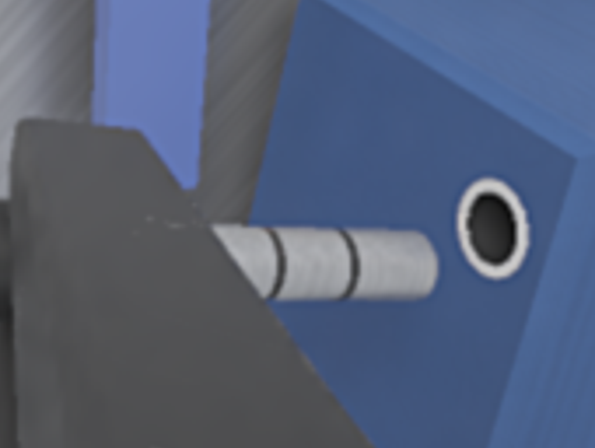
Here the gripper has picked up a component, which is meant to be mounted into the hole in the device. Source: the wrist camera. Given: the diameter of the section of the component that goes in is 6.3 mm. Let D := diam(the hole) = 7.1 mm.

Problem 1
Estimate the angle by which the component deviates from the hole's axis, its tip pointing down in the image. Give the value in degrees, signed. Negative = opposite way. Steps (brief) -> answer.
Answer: Tip at [421, 265]
30 mm back along its center line: [129, 261]
If it were straight, that would be at [128, 278]
The difference has a component of 16.8 px up in the image
At about 11.87 px/mm, that's 16.8 / 11.87 = 1.4 mm
Its back end leans asin(1.4 / 30) = 3° that way, so its tip points down in the image
Final answer: 3
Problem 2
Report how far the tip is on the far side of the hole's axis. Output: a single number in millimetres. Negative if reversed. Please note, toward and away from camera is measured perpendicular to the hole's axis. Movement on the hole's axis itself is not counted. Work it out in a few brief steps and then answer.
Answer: Tip at [421, 265], hole at [491, 228]
Gap along the axis ≈ 6.7 mm
Pushed straight in, it lands at [481, 262]
Its miss has a component of 14.1 px farther from the camera
Scale that way ≈ 7.31 px/mm
Offset = 14.1 / 7.31 = 1.9 mm
Final answer: 1.9
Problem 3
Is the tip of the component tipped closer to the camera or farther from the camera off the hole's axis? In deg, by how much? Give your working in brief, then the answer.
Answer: Tip at [421, 265]
30 mm back along its center line: [129, 261]
If it were straight, that would be at [128, 278]
The difference has a component of 1.5 px closer to the camera
At about 5.04 px/mm, that's 1.5 / 5.04 = 0.3 mm
Its back end leans asin(0.3 / 30) = 1° that way, so its tip points farther from the camera
Final answer: Farther, 1 degree
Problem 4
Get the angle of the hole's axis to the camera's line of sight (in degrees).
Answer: 50 degrees
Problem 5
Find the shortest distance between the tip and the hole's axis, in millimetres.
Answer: 3.7 mm
